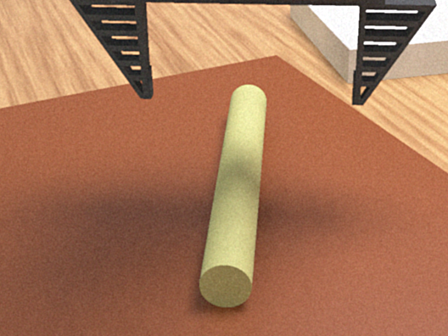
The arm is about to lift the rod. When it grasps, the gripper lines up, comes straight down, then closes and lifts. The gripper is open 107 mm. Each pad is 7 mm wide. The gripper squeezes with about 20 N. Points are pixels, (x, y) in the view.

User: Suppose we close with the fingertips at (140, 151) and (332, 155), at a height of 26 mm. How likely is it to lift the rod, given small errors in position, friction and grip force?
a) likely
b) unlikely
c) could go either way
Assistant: b
